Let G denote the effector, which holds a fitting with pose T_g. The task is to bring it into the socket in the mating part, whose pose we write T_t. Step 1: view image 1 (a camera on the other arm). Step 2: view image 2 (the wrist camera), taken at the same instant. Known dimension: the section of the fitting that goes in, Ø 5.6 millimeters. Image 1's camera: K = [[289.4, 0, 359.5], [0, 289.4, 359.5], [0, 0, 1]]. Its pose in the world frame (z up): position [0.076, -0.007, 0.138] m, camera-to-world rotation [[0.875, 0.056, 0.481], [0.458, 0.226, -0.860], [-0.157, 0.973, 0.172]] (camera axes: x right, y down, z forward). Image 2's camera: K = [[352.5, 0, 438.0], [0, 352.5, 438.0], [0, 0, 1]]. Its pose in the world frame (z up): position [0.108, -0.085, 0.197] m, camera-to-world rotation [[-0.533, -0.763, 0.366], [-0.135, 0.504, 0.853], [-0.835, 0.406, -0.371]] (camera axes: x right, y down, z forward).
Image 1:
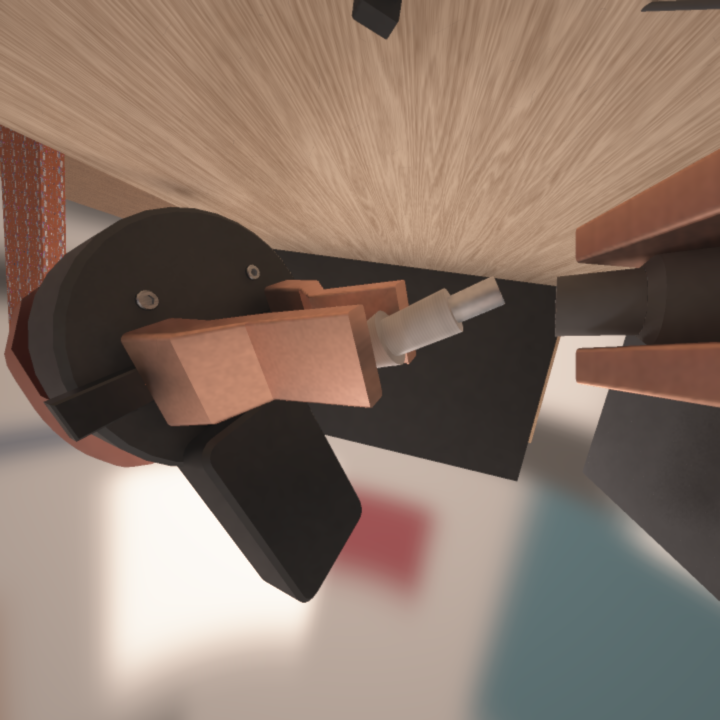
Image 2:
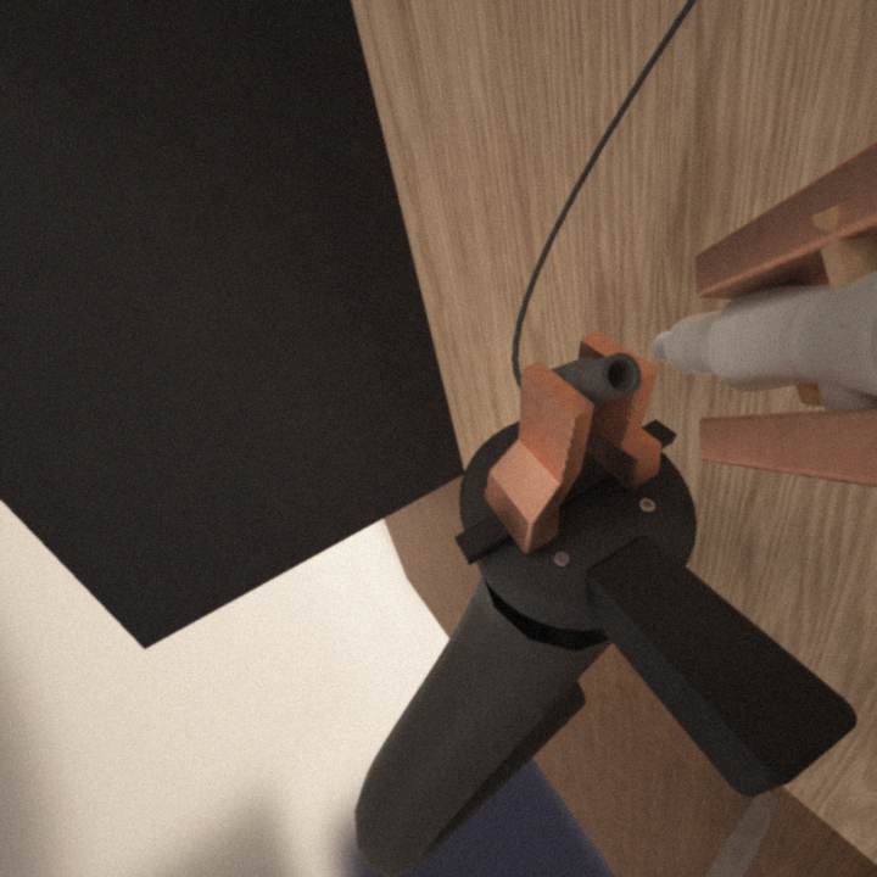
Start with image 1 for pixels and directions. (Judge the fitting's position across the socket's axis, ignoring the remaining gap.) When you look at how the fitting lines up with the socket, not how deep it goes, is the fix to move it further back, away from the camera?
No
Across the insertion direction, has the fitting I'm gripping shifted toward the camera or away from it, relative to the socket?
It has shifted away from the camera.
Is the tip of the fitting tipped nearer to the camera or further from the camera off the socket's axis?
Further
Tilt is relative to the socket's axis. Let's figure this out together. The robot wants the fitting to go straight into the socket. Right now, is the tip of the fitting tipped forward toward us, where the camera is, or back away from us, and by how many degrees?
Back away from us, 6.7 degrees.
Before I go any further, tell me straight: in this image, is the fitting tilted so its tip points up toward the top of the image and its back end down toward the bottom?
Yes
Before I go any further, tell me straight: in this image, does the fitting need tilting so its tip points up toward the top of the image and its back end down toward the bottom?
No
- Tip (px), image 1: (499, 289)
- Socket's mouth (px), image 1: (555, 306)
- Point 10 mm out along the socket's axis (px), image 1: (488, 310)
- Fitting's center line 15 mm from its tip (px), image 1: (423, 322)
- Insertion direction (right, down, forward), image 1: [0.84, 0.03, -0.55]
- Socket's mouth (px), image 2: (621, 375)
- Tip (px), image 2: (666, 346)
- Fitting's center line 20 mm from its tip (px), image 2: (746, 341)
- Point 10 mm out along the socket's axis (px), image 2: (661, 365)
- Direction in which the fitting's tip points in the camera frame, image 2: [0.11, -0.22, 0.97]
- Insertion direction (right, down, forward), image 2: [-0.20, -0.01, 0.98]
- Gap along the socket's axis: 9 mm
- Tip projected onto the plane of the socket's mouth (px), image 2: (632, 356)
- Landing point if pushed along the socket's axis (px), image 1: (556, 284)
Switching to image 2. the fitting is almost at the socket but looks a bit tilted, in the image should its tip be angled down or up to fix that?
its tip should be angled down.
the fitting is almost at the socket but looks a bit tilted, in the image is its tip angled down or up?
its tip is angled up.
